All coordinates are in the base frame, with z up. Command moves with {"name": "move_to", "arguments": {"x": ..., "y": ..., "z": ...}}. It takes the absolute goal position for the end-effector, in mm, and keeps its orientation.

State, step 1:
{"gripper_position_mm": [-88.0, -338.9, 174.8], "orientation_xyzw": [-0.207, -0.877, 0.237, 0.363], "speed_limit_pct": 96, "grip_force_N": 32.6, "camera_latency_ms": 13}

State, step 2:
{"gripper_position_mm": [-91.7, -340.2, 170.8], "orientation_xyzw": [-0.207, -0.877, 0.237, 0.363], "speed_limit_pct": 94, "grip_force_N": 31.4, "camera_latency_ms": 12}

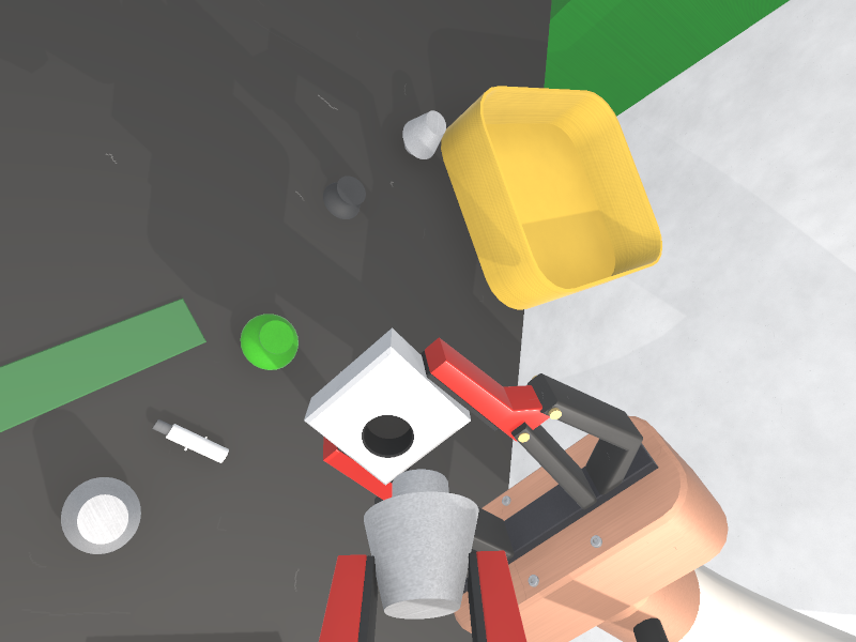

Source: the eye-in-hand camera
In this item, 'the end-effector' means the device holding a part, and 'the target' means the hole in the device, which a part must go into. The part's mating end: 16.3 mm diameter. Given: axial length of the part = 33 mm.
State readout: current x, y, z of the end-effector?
[-91.7, -340.2, 170.8]
